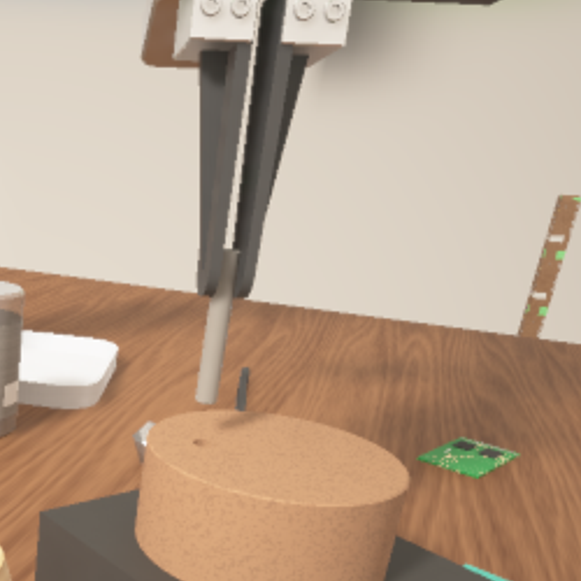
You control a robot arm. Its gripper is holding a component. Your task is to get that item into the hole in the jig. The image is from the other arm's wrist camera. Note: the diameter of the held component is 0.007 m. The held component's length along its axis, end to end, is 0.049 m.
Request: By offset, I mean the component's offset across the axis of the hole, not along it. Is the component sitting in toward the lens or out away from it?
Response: out
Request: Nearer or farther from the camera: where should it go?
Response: nearer
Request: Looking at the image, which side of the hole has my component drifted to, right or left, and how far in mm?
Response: Left, 1.9 mm
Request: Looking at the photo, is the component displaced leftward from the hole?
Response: Yes
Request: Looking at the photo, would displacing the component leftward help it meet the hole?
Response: No
